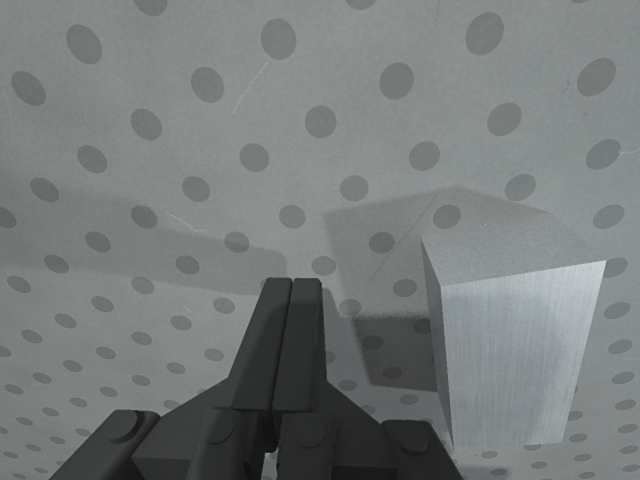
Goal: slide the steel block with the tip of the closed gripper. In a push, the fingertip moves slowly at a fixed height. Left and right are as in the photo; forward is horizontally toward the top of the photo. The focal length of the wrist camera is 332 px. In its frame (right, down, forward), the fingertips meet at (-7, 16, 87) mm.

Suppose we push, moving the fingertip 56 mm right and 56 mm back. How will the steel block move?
It slides, and turns counterclockwise by about 20° (seen from above).

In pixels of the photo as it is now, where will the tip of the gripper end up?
(462, 425)

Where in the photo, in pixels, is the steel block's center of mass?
(496, 346)

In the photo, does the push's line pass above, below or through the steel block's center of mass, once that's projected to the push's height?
Below it

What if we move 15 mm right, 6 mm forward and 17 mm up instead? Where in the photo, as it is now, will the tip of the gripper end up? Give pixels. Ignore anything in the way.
(354, 335)
